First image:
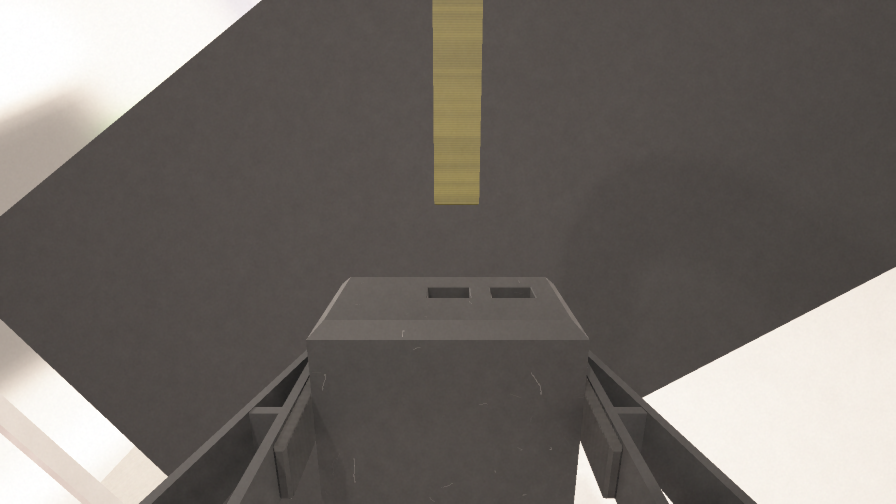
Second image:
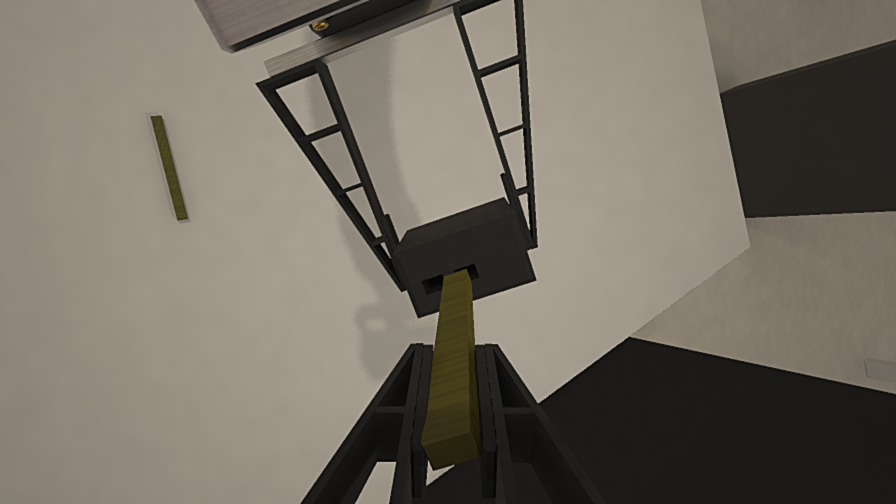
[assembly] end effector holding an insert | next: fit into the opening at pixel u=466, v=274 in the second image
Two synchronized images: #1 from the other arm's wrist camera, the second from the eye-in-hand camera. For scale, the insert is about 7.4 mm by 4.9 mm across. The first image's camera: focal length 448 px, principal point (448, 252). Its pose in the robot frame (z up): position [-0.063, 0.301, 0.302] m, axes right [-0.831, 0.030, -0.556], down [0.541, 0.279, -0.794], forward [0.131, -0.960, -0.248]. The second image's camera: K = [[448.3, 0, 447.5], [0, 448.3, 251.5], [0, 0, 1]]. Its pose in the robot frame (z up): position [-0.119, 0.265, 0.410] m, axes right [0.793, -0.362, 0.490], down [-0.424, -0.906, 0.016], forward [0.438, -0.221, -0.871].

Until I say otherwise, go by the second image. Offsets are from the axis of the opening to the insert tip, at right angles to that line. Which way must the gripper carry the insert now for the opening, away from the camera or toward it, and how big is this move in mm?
Away from the camera, 4.0 mm.

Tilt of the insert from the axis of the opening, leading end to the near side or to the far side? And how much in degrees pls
0°

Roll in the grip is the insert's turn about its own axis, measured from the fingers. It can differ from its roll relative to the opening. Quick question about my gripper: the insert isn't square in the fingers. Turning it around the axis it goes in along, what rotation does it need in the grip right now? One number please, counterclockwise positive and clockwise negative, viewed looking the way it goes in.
-20°

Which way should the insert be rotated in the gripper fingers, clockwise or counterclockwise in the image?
Clockwise

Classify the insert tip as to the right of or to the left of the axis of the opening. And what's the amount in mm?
2.8 mm left
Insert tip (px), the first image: (456, 202)
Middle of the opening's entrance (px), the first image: (448, 292)
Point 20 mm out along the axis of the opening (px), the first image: (448, 188)
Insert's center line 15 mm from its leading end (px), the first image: (456, 111)
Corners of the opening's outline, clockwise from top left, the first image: (428, 286), (469, 286), (470, 297), (426, 297)
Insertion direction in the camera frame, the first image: [0.00, 0.96, 0.28]
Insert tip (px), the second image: (457, 279)
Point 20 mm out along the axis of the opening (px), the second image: (466, 293)
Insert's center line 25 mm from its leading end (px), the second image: (456, 308)
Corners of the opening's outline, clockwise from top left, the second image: (452, 270), (474, 263), (479, 277), (457, 284)
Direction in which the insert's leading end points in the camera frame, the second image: [0.03, -0.25, 0.97]
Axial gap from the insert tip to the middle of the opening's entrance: 18.2 mm
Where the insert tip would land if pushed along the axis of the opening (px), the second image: (458, 263)
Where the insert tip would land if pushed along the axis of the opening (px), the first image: (455, 301)
